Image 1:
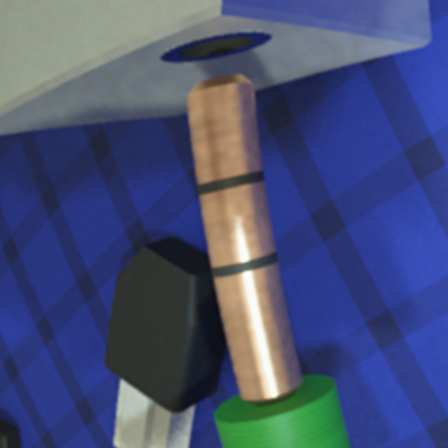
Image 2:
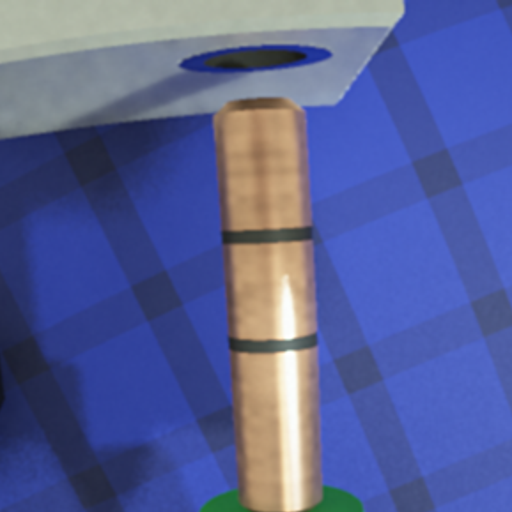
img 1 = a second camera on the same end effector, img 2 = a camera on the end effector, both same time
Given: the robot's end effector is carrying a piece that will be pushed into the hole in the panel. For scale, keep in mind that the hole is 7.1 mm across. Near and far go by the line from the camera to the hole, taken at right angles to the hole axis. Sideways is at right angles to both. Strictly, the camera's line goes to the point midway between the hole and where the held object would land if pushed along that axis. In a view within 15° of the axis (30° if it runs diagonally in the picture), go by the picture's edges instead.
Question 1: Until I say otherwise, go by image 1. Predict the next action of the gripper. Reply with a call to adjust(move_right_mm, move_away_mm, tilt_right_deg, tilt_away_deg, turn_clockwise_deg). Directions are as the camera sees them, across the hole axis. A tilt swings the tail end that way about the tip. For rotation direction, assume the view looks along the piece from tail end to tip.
adjust(0.0, -0.1, 0, -1, 0)
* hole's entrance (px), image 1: [216, 47]
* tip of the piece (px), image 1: [218, 80]
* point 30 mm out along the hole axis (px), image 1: [268, 367]
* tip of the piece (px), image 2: [258, 101]
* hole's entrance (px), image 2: [255, 58]
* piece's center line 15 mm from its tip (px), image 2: [271, 311]
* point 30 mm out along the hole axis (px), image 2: [286, 471]
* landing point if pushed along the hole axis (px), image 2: [254, 58]
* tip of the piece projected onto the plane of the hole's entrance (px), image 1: [215, 47]
